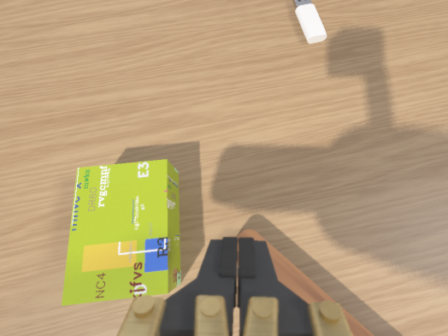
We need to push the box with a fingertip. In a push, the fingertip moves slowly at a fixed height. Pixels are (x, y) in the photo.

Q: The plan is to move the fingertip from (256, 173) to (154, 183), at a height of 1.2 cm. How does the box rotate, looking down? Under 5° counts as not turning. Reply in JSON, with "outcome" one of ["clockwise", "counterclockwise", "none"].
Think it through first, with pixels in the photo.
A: In the photo, it goes mostly left.
The center of mass is at (130, 226).
The push's line passes above the center of mass.
Pushing left, above the center of mass, turns it counterclockwise.
Answer: {"outcome": "counterclockwise"}
